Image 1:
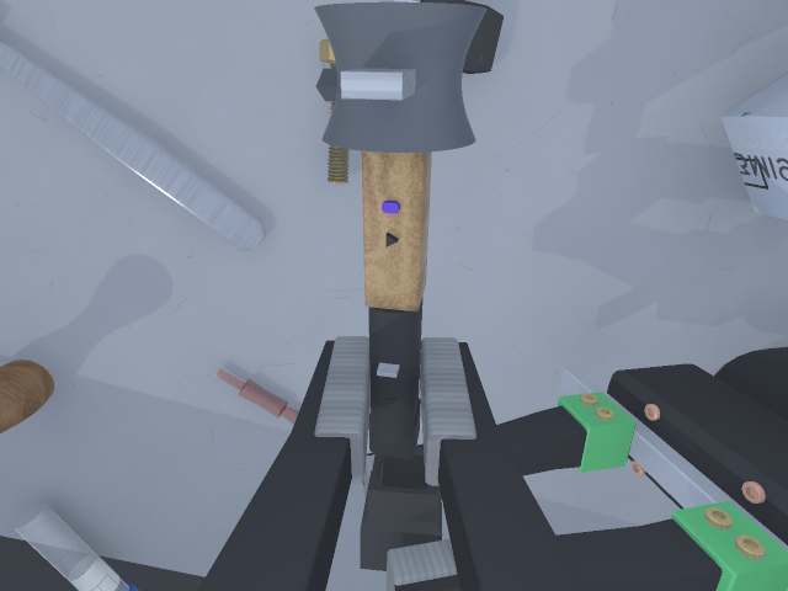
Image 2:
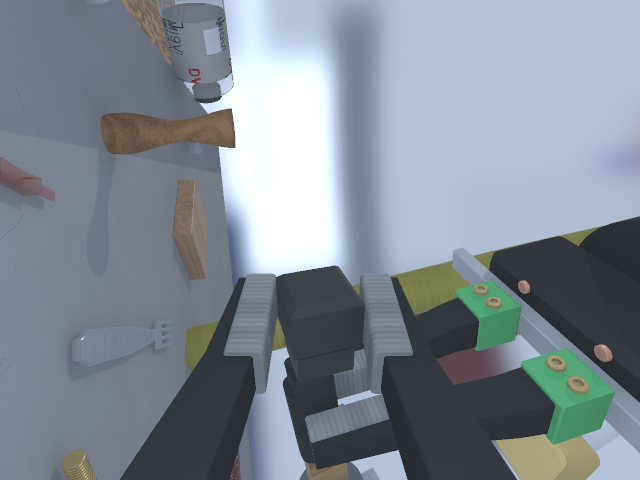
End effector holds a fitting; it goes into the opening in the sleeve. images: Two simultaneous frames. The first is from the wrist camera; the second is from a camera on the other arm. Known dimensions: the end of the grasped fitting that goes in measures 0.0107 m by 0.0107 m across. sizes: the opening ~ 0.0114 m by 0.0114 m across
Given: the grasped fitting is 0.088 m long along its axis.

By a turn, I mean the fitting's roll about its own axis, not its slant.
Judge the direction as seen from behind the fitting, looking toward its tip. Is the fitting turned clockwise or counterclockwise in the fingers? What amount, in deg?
Clockwise, 9.8 degrees
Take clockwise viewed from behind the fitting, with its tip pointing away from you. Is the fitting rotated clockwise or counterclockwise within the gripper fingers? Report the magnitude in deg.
Clockwise, 9.8 degrees
